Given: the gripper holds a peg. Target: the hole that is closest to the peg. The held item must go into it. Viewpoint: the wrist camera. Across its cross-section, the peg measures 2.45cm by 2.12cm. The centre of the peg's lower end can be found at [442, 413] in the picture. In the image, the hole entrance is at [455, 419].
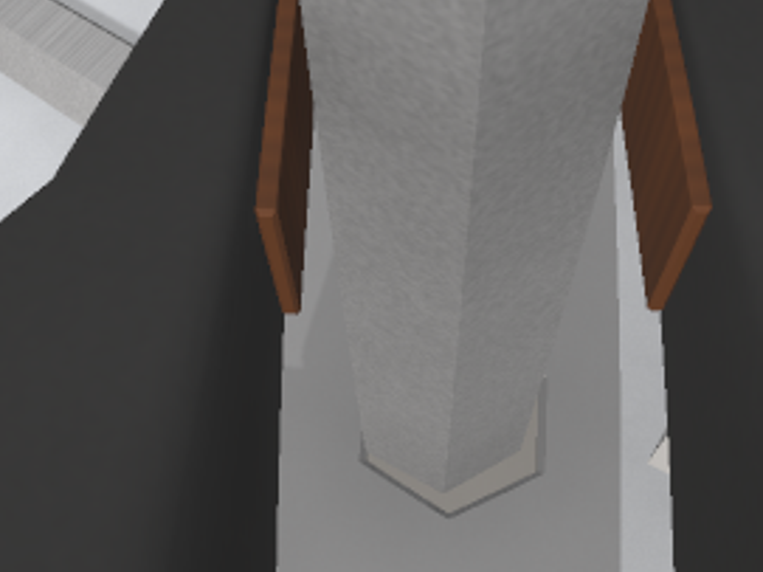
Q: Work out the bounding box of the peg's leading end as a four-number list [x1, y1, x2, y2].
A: [375, 347, 510, 481]
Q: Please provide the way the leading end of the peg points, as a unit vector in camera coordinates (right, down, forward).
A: [0.00, 0.65, 0.76]
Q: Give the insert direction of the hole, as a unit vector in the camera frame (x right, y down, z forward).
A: [0.00, 0.65, 0.76]
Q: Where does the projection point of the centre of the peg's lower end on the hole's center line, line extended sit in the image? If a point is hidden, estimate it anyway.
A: [456, 408]
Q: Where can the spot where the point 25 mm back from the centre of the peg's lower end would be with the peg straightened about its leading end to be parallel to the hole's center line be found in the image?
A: [447, 347]
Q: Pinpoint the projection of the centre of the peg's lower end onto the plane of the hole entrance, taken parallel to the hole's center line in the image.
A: [441, 424]
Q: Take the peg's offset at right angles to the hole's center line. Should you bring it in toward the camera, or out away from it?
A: Out away from it
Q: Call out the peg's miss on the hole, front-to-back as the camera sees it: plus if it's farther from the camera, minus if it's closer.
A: -1.0 mm
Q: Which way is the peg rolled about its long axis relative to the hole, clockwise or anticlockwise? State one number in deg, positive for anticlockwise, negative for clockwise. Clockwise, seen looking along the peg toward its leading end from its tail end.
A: +4
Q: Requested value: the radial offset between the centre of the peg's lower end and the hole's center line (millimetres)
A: 2.1
